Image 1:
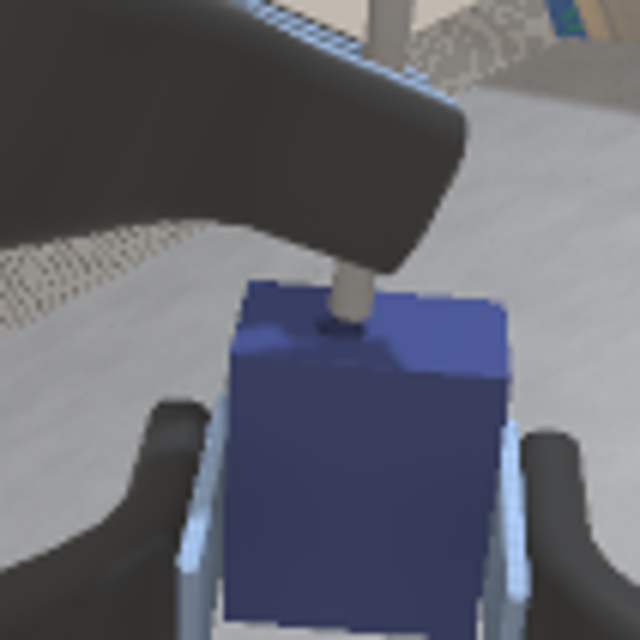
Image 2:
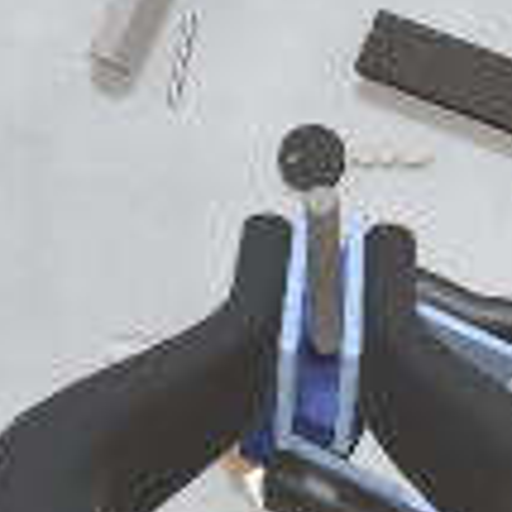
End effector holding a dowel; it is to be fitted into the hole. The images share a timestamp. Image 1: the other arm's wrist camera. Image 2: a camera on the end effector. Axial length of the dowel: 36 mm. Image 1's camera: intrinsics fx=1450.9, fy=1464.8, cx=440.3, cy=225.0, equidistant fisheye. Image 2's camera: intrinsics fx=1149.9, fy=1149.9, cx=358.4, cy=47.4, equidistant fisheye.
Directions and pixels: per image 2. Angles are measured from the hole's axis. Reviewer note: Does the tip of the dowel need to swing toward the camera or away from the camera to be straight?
The tip needs to swing 5° away from the camera.
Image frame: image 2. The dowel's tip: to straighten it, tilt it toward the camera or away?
Away, by 5°.
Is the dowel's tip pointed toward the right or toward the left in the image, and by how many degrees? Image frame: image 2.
Toward the right, 4°
